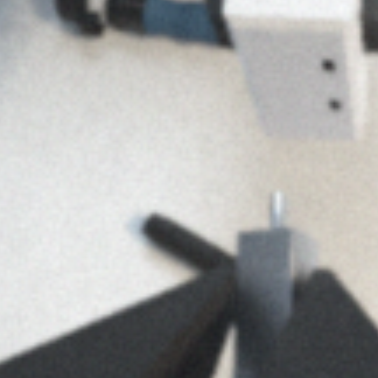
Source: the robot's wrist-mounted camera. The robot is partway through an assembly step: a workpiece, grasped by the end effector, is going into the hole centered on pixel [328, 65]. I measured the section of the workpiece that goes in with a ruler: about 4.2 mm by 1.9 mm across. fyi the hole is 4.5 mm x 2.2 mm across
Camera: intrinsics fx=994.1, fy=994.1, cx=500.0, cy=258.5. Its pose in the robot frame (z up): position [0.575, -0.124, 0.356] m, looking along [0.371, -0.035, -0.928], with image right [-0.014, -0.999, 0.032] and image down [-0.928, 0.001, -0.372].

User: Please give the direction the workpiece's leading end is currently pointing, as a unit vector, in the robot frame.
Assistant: [0.99, 0.01, 0.12]
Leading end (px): (280, 196)
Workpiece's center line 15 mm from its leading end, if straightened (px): (275, 286)

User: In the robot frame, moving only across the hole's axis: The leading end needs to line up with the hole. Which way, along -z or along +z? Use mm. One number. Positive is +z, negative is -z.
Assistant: -2.3
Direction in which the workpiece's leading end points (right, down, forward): [-0.02, -0.97, 0.26]
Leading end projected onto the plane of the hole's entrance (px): (288, 59)

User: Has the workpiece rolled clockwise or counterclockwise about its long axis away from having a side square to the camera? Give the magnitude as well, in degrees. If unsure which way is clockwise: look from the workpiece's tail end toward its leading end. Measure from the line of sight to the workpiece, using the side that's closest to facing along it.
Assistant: Can't tell exactly from this view: somewhere between 10° counterclockwise and 70° counterclockwise. A closer look or another angle would help.

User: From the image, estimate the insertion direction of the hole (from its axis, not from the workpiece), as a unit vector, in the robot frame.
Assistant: [1.00, 0.00, 0.08]
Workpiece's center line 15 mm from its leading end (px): (277, 287)

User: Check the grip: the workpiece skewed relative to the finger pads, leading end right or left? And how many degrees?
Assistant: Left, 1°

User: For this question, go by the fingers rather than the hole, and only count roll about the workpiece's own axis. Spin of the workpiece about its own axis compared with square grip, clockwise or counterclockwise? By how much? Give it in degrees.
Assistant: Can't tell exactly from this view: somewhere between 9° clockwise and 51° counterclockwise. I'd look again from closer, or from another side.

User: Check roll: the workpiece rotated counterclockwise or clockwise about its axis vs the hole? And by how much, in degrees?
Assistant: Unclear from this view: probably between 23° clockwise and 38° counterclockwise. A closer look or another angle would help.
